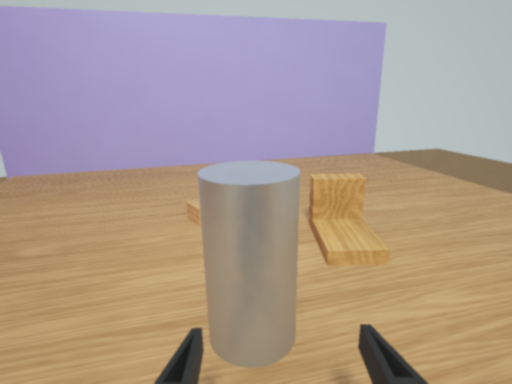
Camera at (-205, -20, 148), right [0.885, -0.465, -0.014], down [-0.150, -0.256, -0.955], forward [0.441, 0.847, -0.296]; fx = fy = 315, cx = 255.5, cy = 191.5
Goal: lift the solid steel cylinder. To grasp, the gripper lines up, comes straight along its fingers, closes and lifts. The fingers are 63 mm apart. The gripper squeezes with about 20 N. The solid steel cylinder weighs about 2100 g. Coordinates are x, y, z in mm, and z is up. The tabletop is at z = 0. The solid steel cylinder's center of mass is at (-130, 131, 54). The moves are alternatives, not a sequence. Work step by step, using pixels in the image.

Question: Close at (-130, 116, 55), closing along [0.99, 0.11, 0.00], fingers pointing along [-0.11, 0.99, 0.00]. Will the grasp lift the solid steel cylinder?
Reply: Open fingertips: (213, 287) and (306, 252)
Their height above the table: 55 mm
Way in: clear.
The fingers overlap it by 13 mm from their tips.
They meet a corner or a slope.
That's too steep for friction to hold.
Answer: No.

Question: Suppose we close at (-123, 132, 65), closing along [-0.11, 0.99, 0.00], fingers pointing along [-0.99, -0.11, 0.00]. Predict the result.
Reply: Open fingertips: (234, 221) and (296, 259)
Their height above the table: 65 mm
Way in: a finger hits the stepped block at (365, 183).
Answer: A finger hits the stepped block on the way in.
